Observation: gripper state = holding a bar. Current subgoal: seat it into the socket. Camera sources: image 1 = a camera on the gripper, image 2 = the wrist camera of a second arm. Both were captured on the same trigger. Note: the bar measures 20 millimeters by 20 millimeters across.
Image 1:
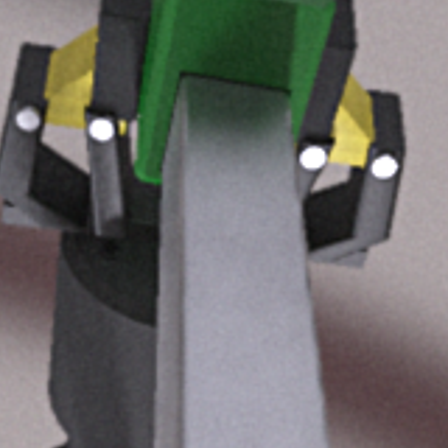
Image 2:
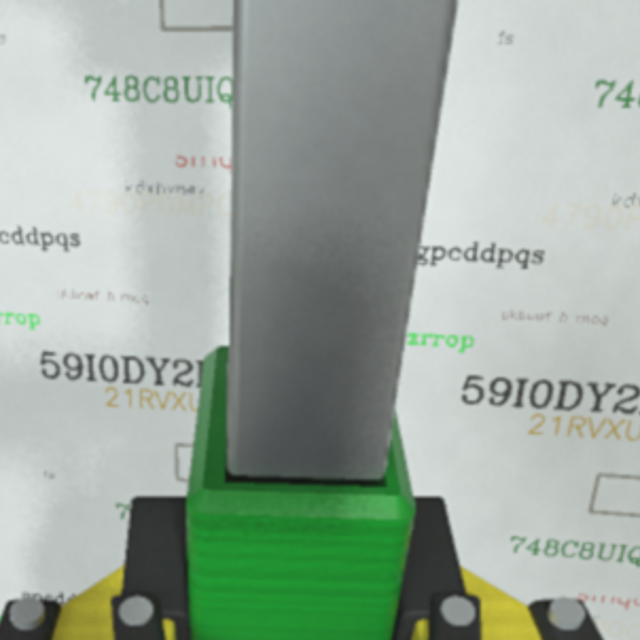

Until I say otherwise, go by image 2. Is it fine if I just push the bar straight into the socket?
Yes. It's lined up and straight, so guide it straight in.
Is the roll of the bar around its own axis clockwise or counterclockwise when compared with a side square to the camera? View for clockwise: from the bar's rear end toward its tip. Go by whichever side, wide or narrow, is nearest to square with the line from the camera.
counterclockwise
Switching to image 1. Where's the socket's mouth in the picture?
(223, 132)
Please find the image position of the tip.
(224, 135)
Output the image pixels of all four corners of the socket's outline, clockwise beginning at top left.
(180, 70), (292, 89), (264, 189), (159, 172)
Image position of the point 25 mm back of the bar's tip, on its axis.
(227, 210)
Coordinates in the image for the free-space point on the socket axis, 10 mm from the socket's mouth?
(224, 160)
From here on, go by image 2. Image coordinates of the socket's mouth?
(303, 438)
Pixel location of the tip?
(304, 432)
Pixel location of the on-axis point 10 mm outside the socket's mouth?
(308, 374)
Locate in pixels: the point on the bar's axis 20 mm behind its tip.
(315, 293)
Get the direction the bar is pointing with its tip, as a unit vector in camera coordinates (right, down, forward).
[-0.01, 0.77, 0.63]
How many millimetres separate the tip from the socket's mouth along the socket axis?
1 mm
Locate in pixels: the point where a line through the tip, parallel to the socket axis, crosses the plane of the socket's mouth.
(303, 438)
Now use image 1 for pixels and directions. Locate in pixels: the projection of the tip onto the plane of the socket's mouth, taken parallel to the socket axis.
(224, 132)
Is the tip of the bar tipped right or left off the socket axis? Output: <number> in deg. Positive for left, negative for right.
0
